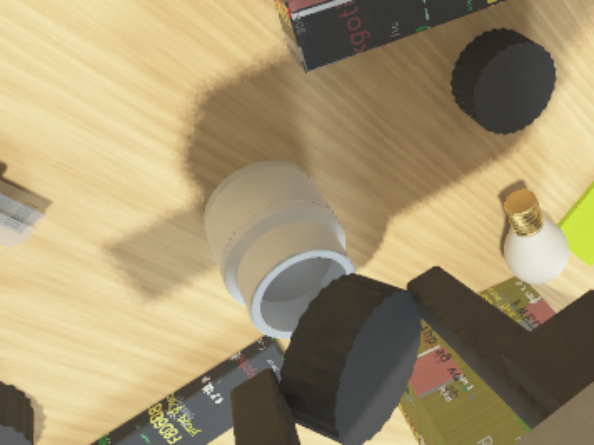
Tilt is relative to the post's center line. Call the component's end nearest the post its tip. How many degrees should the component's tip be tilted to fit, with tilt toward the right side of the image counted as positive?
32°
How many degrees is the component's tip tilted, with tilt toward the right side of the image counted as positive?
-32°
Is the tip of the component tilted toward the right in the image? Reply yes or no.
no
